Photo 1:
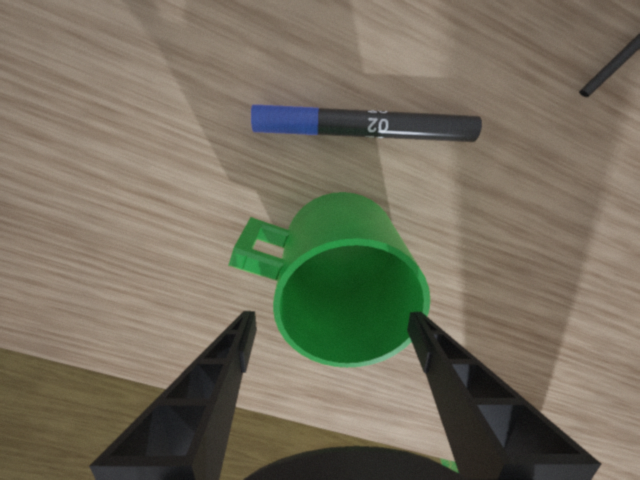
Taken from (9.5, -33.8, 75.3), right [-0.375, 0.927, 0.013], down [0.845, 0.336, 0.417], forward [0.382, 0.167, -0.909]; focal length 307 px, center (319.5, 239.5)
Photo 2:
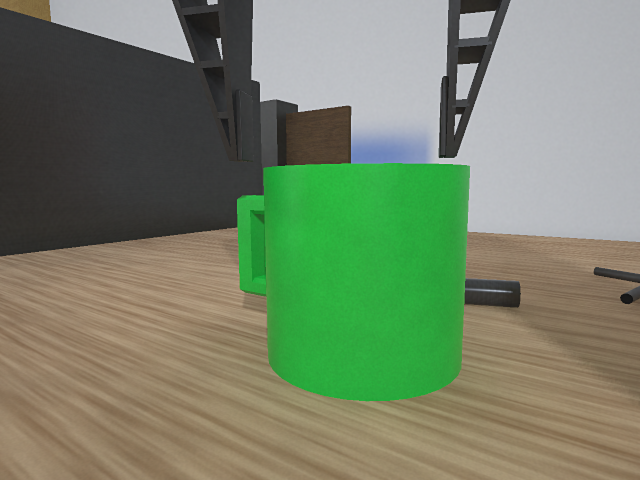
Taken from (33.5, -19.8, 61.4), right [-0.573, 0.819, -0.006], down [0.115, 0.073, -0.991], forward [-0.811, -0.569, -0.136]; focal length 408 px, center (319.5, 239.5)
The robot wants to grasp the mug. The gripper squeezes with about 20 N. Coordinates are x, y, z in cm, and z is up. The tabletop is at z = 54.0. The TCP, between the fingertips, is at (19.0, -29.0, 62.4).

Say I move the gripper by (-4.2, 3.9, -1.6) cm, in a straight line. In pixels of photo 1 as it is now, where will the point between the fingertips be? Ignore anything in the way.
(426, 264)

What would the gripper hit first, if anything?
The mug
